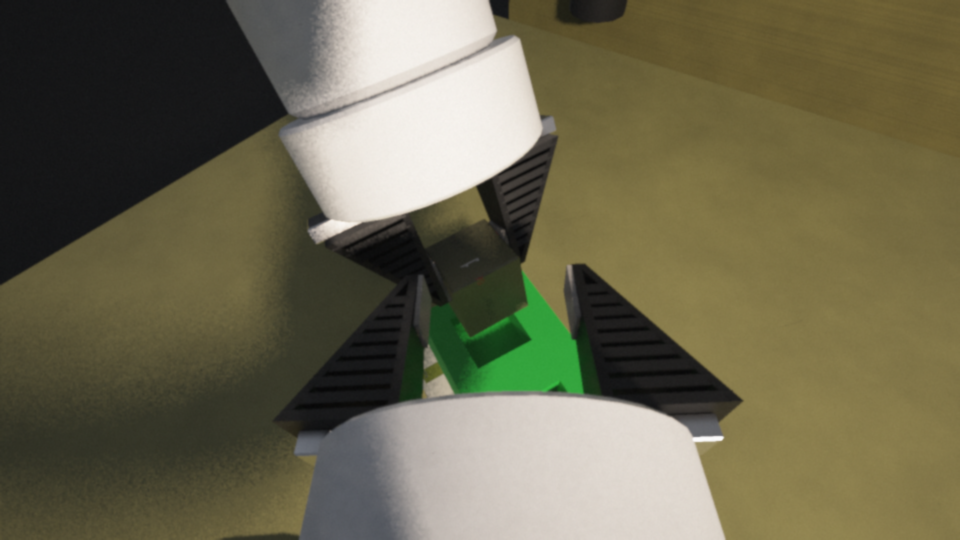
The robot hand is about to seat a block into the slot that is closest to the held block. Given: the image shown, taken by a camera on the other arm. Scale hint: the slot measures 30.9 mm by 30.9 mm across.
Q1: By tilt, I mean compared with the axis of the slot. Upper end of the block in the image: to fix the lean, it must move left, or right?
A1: right

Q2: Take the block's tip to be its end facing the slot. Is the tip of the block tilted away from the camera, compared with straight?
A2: No

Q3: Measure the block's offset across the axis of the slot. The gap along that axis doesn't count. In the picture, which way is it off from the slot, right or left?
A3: left

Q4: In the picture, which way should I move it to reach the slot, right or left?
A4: right
